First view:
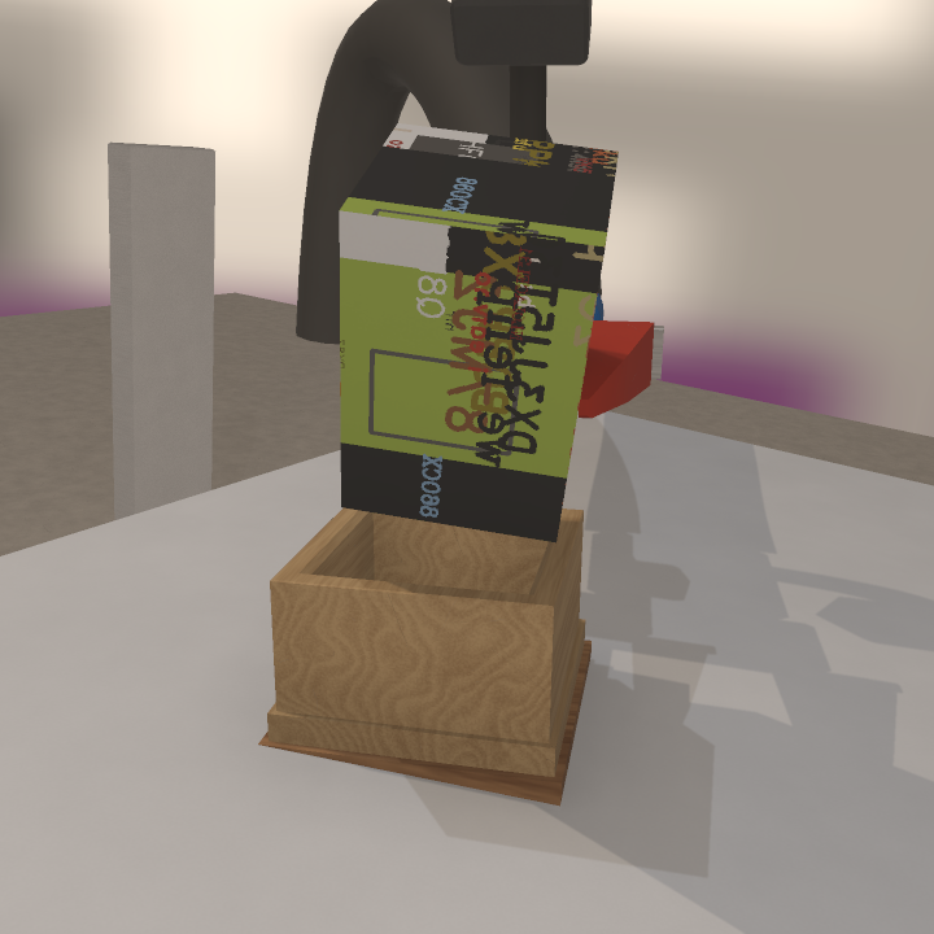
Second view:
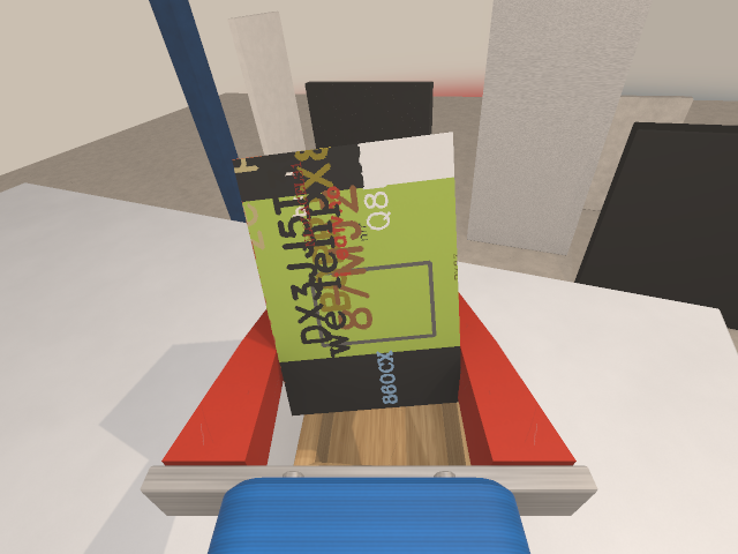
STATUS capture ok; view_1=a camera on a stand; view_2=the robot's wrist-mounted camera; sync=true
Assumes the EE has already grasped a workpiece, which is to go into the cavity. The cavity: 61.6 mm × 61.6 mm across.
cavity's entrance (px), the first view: (441, 541)
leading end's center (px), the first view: (466, 460)
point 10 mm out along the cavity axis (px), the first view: (441, 510)
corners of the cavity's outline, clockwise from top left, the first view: (372, 501), (556, 515), (527, 591), (308, 571)
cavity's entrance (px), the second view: (390, 395)
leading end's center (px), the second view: (375, 361)
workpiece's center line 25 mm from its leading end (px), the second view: (369, 307)
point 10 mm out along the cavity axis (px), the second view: (391, 383)
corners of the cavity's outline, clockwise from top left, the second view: (334, 341), (449, 346), (467, 468), (314, 459)
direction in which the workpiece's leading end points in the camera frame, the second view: [0.12, 0.94, 0.33]
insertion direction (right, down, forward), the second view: [0.00, 0.77, 0.64]
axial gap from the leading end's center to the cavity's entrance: 25.7 mm
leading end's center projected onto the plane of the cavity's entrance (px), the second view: (375, 395)
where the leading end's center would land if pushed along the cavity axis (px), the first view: (465, 543)

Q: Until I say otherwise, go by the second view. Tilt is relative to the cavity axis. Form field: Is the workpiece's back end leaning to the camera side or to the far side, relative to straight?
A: The back end leans 19.4° to the far side.

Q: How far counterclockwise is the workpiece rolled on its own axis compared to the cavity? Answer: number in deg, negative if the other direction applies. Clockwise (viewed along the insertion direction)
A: 3.1

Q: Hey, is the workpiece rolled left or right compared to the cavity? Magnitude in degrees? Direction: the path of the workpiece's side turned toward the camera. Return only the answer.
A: 3.1° right

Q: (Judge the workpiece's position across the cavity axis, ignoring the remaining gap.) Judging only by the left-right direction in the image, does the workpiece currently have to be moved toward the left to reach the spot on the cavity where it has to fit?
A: No

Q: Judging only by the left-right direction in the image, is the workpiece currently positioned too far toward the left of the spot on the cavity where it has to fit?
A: Yes

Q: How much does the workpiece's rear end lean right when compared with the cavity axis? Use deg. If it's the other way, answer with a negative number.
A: -8.0

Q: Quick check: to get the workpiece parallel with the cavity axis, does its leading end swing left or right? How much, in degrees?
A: 8.0° left
